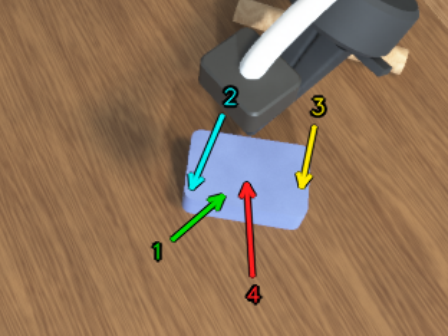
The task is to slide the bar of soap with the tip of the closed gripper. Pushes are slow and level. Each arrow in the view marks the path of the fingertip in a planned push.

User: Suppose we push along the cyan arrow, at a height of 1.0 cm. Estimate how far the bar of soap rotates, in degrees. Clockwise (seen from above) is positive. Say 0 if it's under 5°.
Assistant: -41
